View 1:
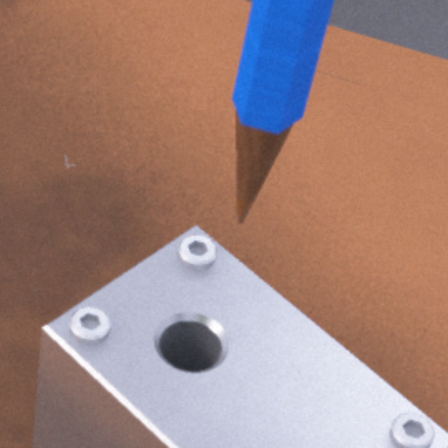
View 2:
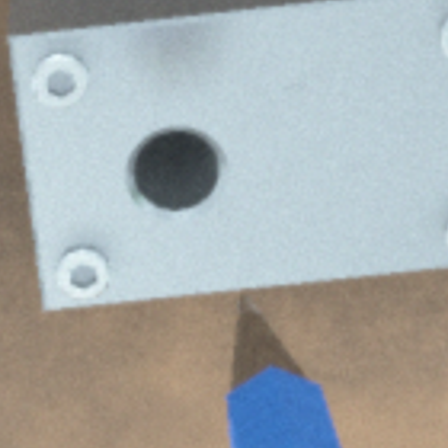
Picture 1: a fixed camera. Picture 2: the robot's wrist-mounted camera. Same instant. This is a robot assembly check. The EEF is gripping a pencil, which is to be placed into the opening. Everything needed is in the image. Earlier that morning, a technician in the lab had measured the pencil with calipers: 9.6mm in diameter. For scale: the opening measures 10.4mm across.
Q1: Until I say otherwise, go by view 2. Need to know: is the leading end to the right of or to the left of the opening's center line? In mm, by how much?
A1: 3.9 mm right
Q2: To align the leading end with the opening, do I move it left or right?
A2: Left
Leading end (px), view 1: [240, 221]
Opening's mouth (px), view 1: [191, 342]
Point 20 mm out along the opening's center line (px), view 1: [208, 264]
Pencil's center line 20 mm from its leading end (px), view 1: [263, 121]
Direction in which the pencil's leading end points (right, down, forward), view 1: [-0.05, 0.63, 0.77]
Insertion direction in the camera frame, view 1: [-0.05, 0.63, 0.77]
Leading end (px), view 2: [244, 298]
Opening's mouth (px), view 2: [177, 174]
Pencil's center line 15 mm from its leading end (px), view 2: [263, 372]
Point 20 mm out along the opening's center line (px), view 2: [192, 244]
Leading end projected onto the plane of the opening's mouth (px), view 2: [210, 172]
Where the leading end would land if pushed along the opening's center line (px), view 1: [207, 358]
